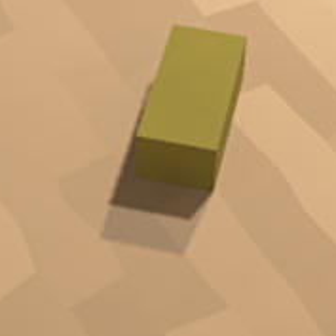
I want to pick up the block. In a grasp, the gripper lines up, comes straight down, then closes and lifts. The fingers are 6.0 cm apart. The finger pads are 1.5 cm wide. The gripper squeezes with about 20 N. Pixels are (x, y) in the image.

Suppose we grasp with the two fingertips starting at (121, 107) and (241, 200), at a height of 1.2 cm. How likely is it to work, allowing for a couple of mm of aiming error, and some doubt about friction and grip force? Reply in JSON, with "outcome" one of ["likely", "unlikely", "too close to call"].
{"outcome": "too close to call"}
